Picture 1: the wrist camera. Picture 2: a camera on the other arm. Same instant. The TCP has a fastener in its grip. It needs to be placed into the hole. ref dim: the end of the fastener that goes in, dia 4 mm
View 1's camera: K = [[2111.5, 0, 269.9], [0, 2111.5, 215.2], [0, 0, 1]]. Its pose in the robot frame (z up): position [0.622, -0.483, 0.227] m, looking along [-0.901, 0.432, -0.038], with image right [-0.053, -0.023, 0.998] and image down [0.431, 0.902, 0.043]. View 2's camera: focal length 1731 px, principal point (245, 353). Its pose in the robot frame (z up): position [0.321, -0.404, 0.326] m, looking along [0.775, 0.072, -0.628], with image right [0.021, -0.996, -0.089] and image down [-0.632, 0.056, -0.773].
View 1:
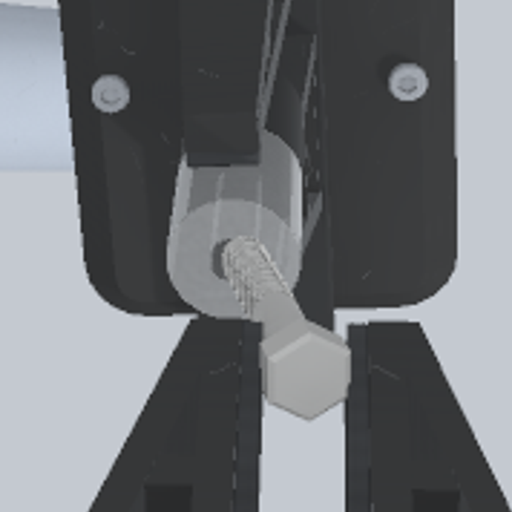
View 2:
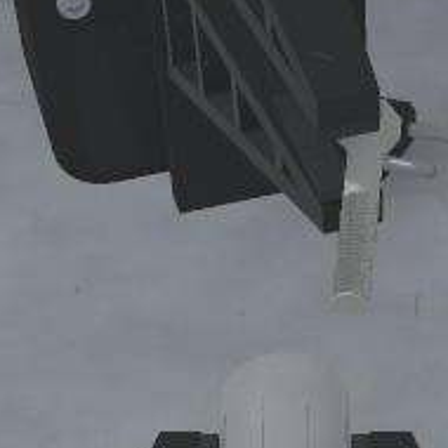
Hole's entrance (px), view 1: (233, 260)
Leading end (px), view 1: (243, 257)
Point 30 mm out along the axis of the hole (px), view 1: (219, 431)
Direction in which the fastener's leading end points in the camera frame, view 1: [-0.20, -0.32, 0.93]
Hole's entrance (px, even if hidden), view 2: (285, 400)
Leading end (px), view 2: (350, 305)
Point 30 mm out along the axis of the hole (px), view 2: (285, 216)
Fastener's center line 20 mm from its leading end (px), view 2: (364, 160)
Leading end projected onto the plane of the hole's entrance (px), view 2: (353, 387)
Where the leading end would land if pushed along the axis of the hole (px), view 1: (247, 194)

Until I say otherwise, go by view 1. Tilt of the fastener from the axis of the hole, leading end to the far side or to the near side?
Far side

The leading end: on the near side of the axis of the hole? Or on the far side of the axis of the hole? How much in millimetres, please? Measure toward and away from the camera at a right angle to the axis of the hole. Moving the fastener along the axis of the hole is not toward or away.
Near side, 6.8 mm

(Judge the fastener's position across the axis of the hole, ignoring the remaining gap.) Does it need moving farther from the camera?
Yes.

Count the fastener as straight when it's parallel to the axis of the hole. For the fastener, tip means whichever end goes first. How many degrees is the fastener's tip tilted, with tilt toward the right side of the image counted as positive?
-12°

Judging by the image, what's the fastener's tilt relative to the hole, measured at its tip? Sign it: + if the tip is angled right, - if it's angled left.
-12°

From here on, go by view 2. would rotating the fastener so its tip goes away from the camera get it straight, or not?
no

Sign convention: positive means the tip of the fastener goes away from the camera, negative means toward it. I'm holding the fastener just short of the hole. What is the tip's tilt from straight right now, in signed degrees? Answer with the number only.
13
